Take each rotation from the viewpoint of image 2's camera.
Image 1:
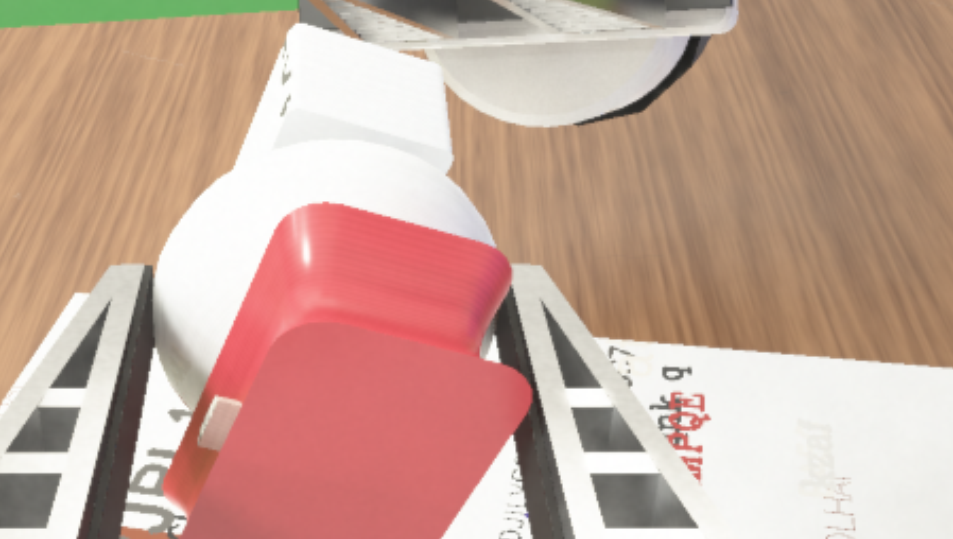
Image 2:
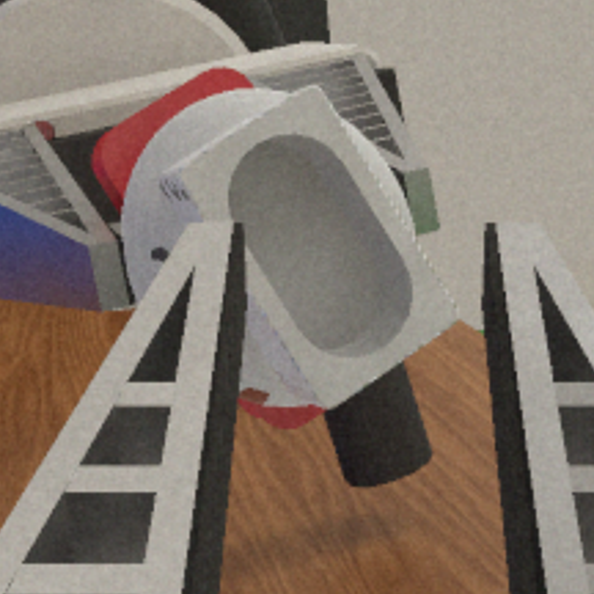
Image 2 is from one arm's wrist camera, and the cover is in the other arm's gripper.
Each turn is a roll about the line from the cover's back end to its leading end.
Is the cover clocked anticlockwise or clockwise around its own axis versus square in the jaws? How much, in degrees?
Anticlockwise, 19.6°
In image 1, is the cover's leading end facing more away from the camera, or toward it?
Away
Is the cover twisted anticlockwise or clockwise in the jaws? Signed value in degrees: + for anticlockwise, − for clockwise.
19.6
